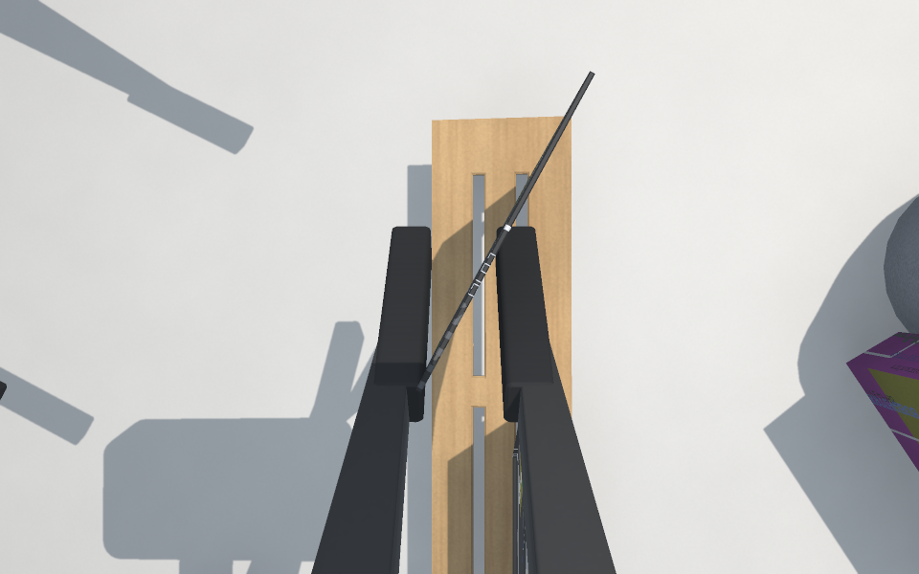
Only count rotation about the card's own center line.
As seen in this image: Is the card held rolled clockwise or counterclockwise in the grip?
clockwise
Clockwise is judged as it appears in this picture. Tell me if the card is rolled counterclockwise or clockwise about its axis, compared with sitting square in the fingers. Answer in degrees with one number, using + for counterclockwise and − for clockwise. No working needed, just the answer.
-29
